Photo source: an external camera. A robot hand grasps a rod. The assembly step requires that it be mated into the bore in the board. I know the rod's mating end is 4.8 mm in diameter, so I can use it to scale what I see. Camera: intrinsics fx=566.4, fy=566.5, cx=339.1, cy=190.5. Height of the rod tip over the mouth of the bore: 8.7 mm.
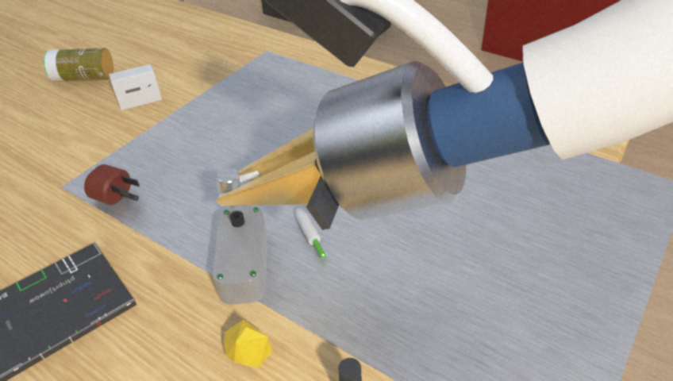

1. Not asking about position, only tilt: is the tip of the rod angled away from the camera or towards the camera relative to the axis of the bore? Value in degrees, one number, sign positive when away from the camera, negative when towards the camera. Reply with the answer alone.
4

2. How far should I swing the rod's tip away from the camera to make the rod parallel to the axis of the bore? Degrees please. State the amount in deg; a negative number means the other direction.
-4
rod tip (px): (231, 206)
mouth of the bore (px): (236, 215)
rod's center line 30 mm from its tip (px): (227, 175)
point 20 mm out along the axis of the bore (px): (231, 195)
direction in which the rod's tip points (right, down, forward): [-0.06, 0.71, 0.70]
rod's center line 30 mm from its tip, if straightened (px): (223, 174)
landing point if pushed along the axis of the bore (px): (233, 215)
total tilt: 6°
